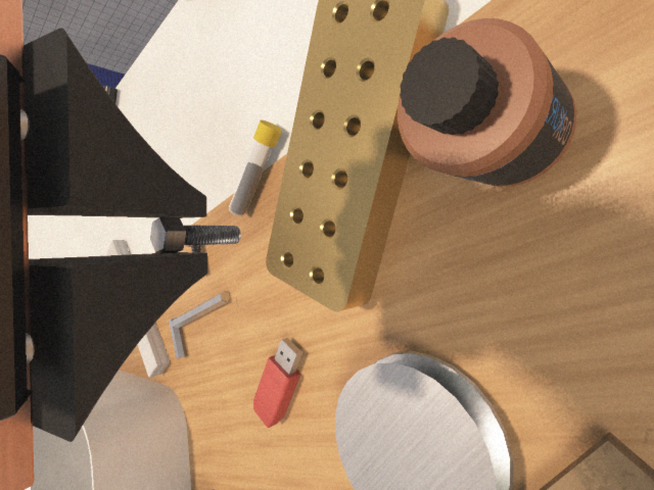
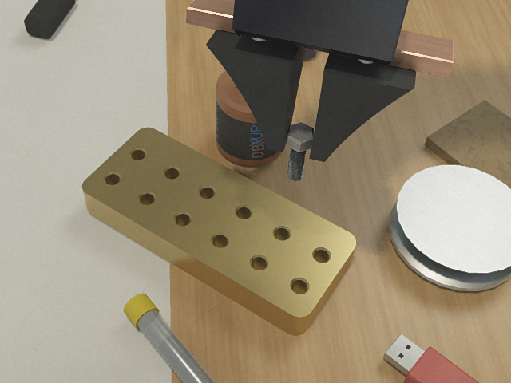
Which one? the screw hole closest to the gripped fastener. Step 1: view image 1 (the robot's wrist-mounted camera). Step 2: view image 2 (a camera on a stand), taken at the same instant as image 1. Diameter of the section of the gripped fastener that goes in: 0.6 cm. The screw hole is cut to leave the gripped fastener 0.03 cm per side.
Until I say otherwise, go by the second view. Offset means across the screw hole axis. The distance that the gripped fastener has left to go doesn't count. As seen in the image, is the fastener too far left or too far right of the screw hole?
Too far right
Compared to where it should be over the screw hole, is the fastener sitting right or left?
right
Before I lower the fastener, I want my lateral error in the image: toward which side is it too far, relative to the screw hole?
The right.
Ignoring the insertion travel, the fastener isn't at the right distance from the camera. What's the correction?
Move it farther from the camera.
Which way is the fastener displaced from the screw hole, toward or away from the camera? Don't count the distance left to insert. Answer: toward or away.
toward
